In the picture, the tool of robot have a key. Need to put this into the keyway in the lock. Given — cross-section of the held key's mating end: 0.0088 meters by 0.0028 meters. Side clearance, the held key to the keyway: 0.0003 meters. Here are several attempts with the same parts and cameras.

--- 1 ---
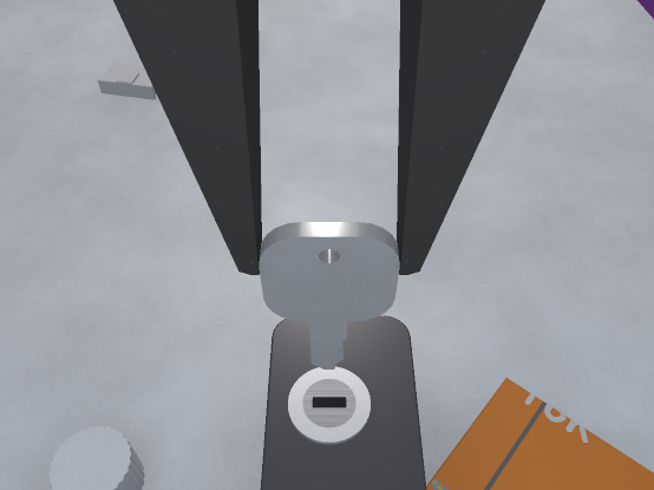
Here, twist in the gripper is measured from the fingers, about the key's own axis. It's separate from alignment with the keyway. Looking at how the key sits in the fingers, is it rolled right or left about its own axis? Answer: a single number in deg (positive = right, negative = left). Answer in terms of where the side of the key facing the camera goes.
0
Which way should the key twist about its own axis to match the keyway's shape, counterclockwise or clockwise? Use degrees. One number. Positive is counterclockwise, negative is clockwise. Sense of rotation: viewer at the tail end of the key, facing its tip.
0
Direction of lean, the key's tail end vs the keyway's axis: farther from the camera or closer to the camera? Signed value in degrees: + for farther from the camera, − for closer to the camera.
0
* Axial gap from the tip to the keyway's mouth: 20.5 mm

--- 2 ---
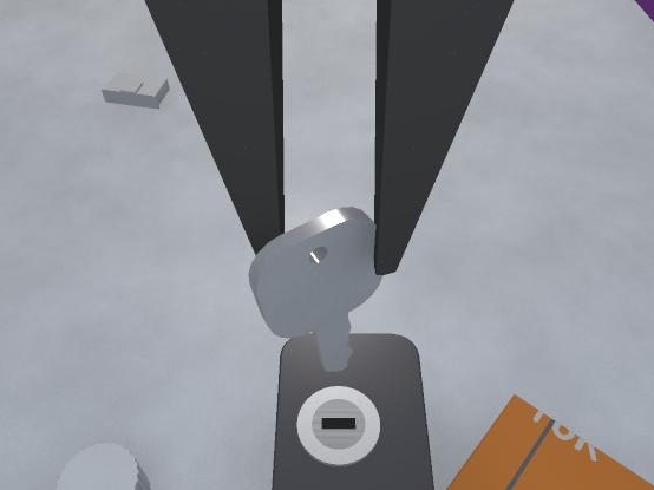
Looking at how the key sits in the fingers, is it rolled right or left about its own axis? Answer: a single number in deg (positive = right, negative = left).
29
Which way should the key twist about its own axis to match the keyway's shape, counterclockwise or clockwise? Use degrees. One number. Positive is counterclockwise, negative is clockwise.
-29
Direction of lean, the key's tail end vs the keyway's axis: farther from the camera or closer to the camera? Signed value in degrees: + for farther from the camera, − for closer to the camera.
0
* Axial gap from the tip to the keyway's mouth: 24.0 mm

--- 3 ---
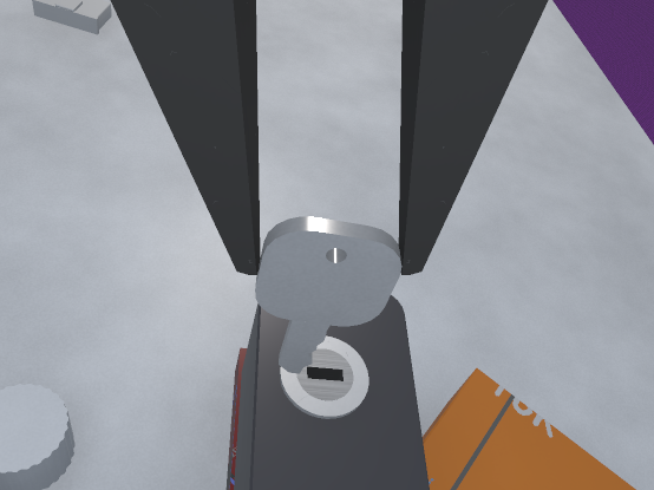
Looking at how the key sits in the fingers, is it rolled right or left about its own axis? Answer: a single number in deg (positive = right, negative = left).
1
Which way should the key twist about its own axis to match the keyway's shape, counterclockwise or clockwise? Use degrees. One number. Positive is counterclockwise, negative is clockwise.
2
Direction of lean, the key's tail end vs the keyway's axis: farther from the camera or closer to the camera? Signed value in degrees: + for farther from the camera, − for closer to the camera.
2
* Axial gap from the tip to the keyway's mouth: 2.4 mm

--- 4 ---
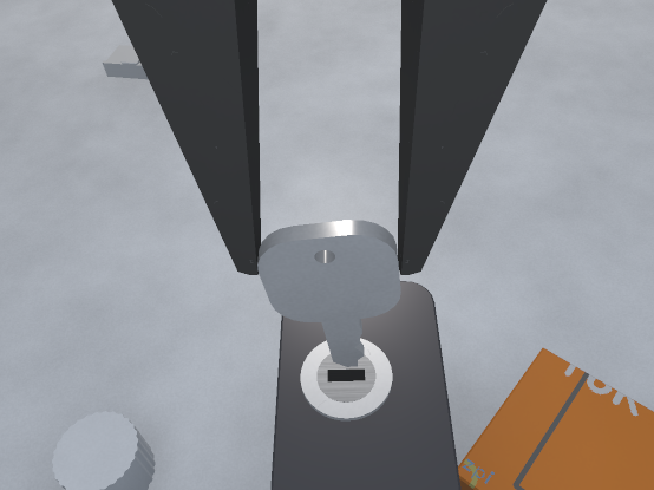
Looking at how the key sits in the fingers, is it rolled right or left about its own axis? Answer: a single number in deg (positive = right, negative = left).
0
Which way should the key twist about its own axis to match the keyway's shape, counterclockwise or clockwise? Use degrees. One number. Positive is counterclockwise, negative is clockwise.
0
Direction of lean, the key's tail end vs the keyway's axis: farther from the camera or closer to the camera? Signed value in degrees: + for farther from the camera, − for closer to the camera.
0
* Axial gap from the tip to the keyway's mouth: 1.9 mm

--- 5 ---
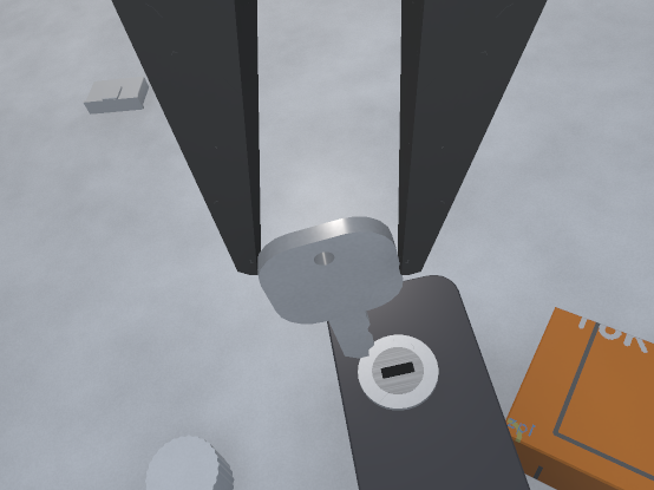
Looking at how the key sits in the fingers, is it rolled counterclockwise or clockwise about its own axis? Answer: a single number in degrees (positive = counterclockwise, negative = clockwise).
9
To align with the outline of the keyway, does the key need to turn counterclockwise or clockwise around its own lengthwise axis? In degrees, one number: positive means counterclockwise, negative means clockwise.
0
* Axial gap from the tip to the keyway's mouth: 22.8 mm

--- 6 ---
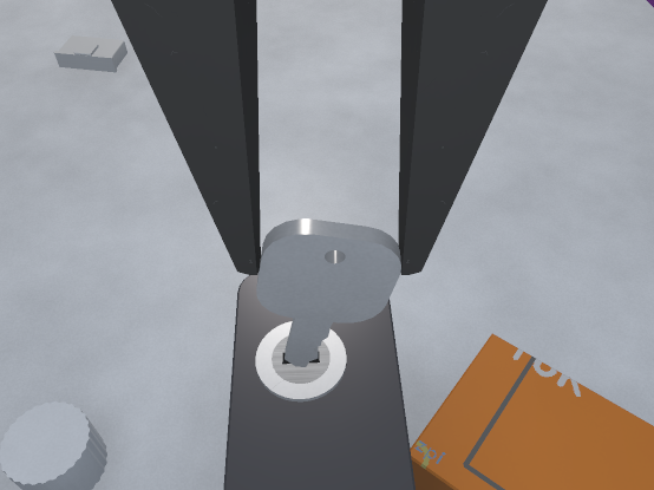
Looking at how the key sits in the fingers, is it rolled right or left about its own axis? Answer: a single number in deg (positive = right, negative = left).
0
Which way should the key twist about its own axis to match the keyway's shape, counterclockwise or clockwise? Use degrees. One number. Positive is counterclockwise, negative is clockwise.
3
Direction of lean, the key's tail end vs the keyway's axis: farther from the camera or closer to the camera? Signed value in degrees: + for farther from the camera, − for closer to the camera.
-2
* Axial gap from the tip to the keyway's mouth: 0.9 mm

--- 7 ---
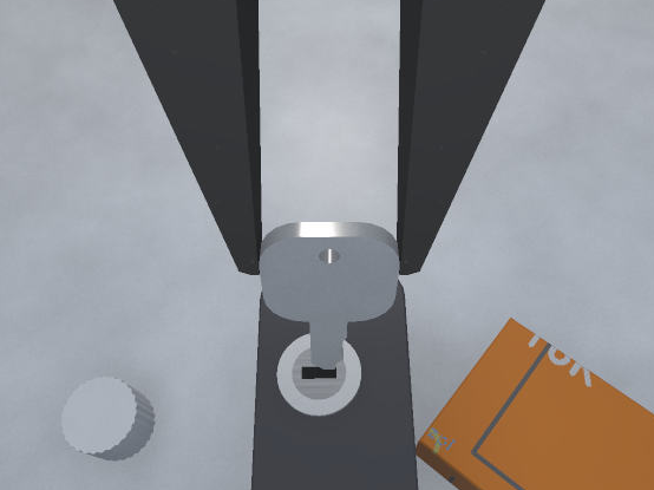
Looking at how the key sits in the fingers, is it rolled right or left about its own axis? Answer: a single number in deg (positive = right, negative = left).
0
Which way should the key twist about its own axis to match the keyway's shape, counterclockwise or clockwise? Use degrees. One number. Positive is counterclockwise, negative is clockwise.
0
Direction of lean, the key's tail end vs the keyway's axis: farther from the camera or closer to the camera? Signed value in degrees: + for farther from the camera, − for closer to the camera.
13
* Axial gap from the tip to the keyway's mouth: 12.8 mm
